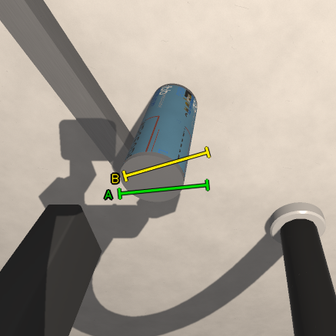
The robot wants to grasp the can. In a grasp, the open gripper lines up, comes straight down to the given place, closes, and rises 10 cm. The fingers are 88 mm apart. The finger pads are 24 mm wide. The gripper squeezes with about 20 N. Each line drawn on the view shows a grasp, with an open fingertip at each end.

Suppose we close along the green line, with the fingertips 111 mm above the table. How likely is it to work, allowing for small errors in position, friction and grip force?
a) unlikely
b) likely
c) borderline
a
